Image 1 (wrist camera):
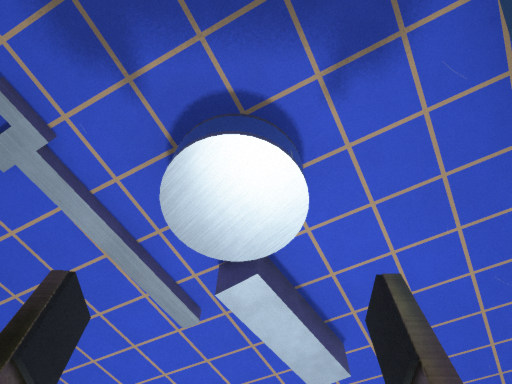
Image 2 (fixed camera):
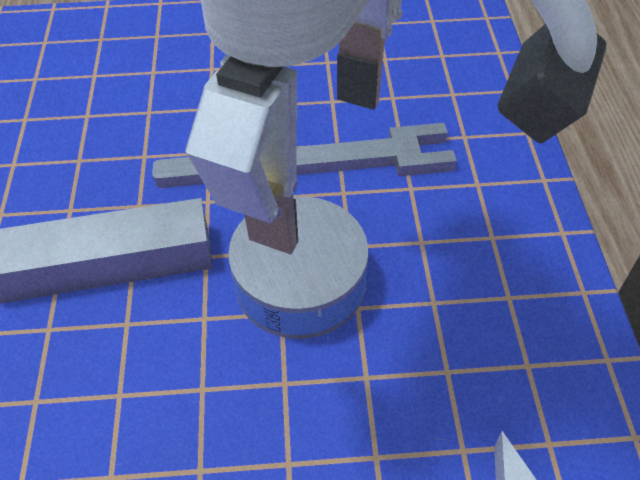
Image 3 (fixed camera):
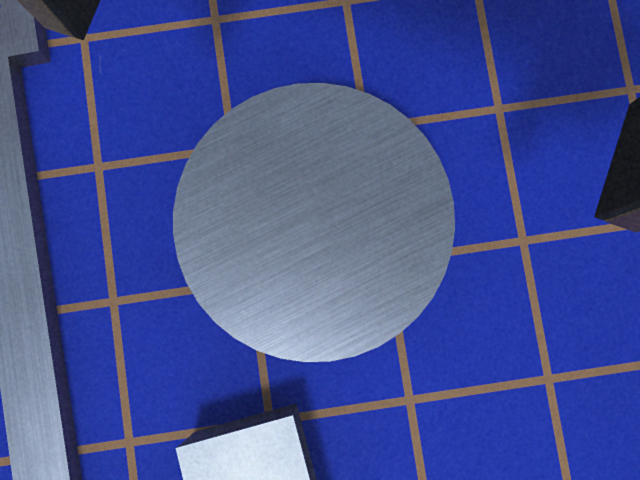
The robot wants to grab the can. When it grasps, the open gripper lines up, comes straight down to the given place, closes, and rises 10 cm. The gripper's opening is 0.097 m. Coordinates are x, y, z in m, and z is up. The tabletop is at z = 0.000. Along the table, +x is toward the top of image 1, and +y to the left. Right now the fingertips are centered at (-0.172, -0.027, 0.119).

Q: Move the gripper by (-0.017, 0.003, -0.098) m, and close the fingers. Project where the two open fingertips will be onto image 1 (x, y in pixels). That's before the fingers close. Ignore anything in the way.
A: (155, 192) and (315, 193)

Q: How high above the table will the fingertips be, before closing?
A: 0.021 m

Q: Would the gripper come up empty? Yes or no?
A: No
